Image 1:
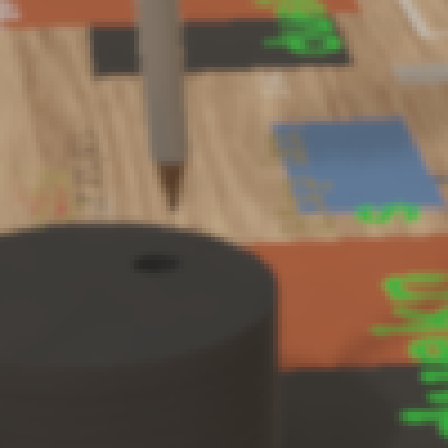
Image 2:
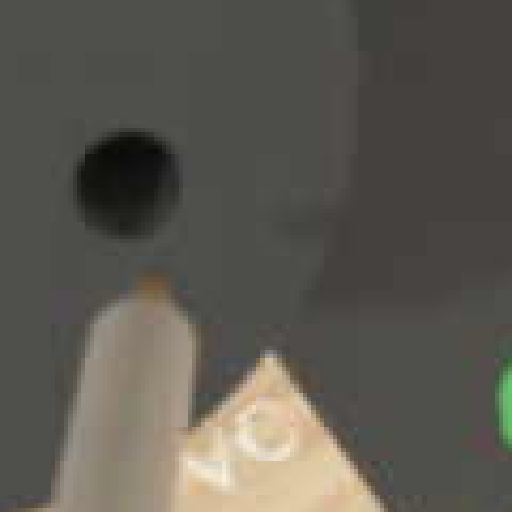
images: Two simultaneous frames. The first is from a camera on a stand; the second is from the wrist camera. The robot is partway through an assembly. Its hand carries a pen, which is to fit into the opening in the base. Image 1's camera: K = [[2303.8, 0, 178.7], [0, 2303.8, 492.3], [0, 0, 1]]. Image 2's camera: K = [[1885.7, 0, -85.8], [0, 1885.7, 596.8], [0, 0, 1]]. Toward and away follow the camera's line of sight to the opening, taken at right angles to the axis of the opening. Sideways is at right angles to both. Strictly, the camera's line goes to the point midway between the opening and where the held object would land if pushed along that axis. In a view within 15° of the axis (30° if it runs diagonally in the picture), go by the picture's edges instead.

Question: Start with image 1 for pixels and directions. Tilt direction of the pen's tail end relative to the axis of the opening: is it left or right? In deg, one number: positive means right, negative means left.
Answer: -3

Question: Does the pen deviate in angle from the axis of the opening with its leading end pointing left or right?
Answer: right

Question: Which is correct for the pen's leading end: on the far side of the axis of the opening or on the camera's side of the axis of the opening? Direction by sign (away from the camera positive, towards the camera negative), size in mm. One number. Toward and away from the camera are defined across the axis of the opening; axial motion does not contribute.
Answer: -1.3

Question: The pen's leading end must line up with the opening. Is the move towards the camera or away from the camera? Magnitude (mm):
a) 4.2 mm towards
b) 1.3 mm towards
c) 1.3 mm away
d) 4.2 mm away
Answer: c

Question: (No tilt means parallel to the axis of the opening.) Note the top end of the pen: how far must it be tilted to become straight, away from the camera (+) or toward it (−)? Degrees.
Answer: 11°

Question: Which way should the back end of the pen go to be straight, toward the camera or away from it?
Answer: Away from the camera, by 11°.
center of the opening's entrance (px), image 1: (156, 262)
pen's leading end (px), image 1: (174, 212)
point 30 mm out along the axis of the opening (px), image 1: (151, 111)
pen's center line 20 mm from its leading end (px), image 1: (166, 118)
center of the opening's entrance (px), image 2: (129, 186)
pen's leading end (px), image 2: (153, 274)
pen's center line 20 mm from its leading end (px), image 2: (134, 390)
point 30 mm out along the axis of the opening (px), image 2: (177, 320)
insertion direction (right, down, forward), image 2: [-0.01, -0.49, 0.87]
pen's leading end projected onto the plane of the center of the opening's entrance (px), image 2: (138, 231)
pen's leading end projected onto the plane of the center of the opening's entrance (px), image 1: (175, 264)

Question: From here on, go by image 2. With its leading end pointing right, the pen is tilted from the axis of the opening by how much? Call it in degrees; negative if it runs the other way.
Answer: 11

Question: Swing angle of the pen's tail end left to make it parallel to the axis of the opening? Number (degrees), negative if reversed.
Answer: -11

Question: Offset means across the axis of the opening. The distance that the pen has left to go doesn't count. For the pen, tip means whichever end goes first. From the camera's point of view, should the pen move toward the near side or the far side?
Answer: Toward the near side.
